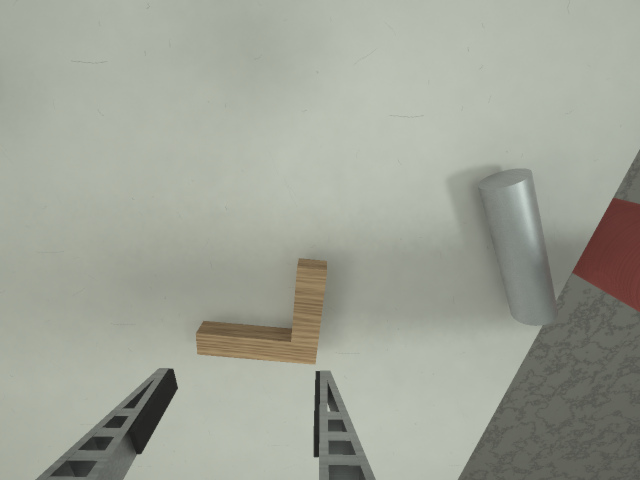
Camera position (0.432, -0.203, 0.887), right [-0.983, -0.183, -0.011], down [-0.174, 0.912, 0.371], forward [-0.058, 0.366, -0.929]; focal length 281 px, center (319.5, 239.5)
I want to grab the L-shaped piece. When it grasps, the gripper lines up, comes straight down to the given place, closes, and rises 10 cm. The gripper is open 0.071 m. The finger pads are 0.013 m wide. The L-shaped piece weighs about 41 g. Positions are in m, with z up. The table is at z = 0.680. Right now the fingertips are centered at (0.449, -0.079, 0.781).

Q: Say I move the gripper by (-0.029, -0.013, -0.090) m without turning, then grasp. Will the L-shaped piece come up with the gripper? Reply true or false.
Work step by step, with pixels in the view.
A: Open fingertips: (267, 278) and (356, 279)
Their height above the table: 0.011 m
Way in: clear.
The fingers overlap it by 0.006 m from their tips.
Width at the pads: 0.023 m
Once gripped, the pads press on it about 5° from head-on.
Weight: about 41 g
Center of mass: (278, 326), 0.057 m horizontally from the middle of where it's gripped
The pads can hold that.
Answer: true

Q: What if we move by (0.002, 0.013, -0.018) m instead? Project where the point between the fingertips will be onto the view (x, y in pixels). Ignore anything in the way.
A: (249, 368)

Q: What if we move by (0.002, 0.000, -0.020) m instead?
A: (250, 349)
